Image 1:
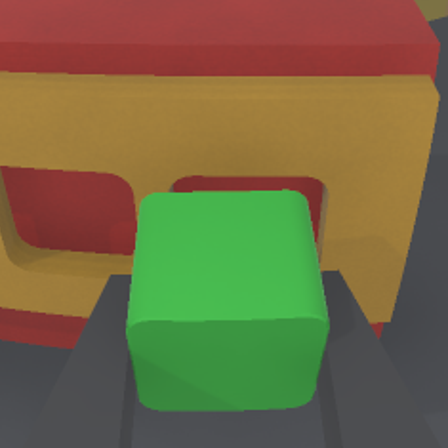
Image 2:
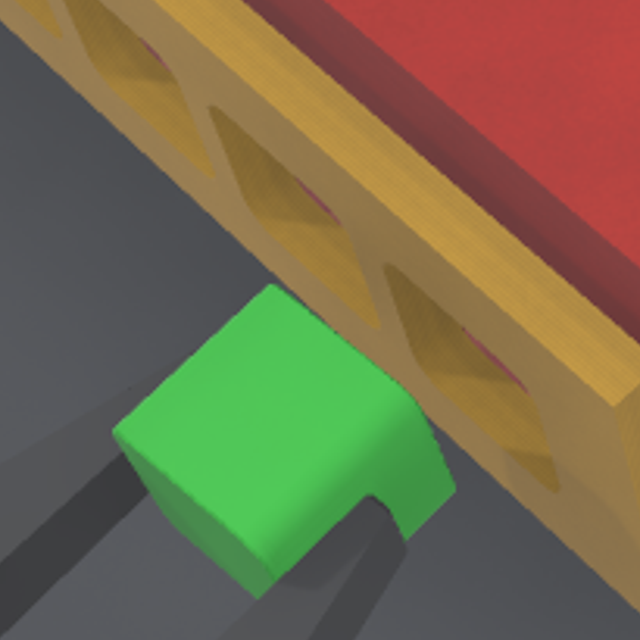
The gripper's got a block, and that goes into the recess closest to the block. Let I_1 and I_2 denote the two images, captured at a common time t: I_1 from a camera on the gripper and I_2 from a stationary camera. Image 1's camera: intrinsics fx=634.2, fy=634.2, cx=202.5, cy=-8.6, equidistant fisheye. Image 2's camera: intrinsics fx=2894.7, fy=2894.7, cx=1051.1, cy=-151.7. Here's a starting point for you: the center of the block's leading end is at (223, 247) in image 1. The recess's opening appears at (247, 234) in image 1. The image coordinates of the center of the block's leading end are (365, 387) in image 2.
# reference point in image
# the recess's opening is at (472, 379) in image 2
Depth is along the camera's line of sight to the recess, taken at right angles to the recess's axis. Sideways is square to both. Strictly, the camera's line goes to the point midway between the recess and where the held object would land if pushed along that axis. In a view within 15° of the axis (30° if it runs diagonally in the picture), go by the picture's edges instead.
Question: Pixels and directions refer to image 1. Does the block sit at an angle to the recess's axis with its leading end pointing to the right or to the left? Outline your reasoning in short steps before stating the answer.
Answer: Leading end at (223, 247)
20 mm back along its center line: (227, 359)
If it were straight, that would be at (217, 355)
The difference has a component of 10.0 px to the right
At about 7.96 px/mm, that's 10.0 / 7.96 = 1.3 mm
Its back end leans asin(1.3 / 20) = 4° that way, so its leading end points to the left
Final answer: Left
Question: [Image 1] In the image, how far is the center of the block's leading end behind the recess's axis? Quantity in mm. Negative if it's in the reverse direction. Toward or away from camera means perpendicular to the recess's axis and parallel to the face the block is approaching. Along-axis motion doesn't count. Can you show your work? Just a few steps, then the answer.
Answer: Image 1: leading end at (223, 247), recess at (247, 234)
Image 2: leading end at (365, 387), recess at (472, 379)
Let g be the gap along the axis, d the offset away from image 1's camera, and s the offset to the right in image 1
s ≈ -3.7 mm
In image 1 it looks 1.9 mm out along the axis: 0.7 g + 0.72 d + 0.02 s = 1.9
In image 2 it looks 9.0 mm out along the axis: 0.97 g + 0.2 d - 0.11 s = 9.0
Solving: g = 10.4 mm, d = -7.3 mm
Final answer: -7.3
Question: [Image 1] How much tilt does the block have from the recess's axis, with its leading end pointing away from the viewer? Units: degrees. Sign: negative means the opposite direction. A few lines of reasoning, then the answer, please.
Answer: If it were straight, the block would be seen about 45° from end-on
It's seen about 48° from end-on
Its back end leans 48 - 45 = 3° away from the viewer, so its leading end points toward the viewer
Final answer: -3
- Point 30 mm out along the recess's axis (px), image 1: (244, 383)
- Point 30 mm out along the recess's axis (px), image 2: (253, 565)
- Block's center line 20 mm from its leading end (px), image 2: (223, 524)
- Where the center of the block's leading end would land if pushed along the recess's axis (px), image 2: (439, 325)
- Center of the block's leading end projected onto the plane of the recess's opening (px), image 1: (226, 202)
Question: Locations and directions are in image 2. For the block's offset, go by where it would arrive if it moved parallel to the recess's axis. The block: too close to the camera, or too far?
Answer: Too close
